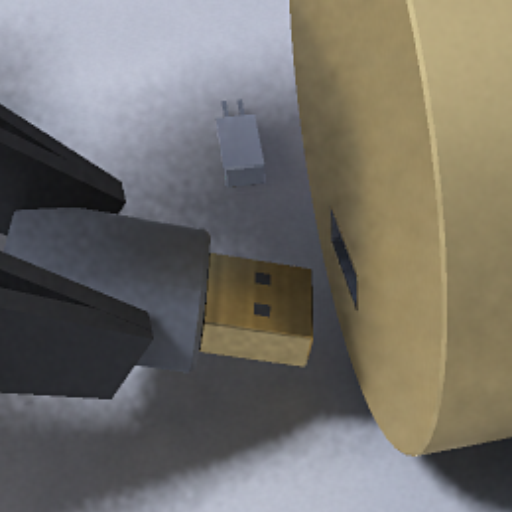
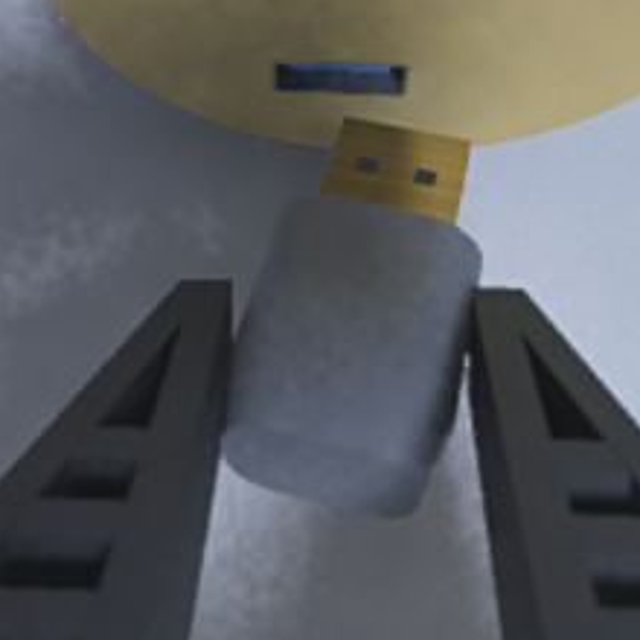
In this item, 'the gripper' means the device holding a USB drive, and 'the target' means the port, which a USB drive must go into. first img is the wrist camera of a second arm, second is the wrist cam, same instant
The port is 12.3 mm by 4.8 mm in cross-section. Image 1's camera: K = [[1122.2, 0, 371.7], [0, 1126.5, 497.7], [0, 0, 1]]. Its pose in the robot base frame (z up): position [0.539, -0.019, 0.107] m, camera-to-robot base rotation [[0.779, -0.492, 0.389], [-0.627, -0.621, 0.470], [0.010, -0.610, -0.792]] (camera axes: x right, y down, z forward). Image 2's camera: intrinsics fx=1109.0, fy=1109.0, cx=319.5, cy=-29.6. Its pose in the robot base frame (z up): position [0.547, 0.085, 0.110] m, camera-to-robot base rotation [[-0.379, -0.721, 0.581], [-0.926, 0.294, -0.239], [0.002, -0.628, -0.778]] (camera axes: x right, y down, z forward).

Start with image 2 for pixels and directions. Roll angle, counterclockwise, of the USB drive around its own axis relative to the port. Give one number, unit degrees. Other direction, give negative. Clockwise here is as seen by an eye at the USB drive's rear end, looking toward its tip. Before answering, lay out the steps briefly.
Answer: Across its tip, its midline runs from (344, 130) to (470, 155)
Matched to the port, that would run from (344, 130) to (470, 156)
So it's rolled about 1° counterclockwise
So: 1
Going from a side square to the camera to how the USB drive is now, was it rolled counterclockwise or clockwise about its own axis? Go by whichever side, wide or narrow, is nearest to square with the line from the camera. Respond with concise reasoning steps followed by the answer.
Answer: Across its tip, its midline runs from (344, 130) to (470, 155)
Square to the camera, that would run from (344, 125) to (468, 160)
So it's rolled about 7° counterclockwise
So: counterclockwise
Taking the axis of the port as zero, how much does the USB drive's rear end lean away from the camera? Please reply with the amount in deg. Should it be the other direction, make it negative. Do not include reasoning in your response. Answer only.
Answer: -14
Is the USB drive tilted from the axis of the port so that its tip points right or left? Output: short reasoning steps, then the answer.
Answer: Tip at (406, 143)
30 mm back along its center line: (328, 435)
If it were straight, that would be at (413, 484)
The difference has a component of 84.2 px left
At about 13.36 px/mm, that's 84.2 / 13.36 = 6.3 mm
Its rear end leans asin(6.3 / 30) = 12° that way, so its tip points right
So: right
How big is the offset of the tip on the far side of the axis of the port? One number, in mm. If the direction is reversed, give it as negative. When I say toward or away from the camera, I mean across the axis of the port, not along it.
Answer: 2.3
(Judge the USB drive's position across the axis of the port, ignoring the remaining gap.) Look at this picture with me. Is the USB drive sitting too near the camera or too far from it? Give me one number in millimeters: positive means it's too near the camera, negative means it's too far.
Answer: -2.3 mm
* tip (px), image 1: (309, 317)
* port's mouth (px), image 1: (343, 257)
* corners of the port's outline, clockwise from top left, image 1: (331, 208), (356, 276), (356, 309), (331, 240)
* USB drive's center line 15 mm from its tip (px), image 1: (175, 296)
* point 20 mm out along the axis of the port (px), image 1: (171, 286)
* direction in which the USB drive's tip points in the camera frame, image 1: [0.97, 0.12, 0.20]
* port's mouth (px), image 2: (339, 78)
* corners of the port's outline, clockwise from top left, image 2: (274, 62), (405, 66), (402, 93), (275, 90)
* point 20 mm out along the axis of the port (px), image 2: (334, 277)
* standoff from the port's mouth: 5.6 mm
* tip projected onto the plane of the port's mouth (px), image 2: (405, 92)
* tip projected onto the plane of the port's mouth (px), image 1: (357, 308)
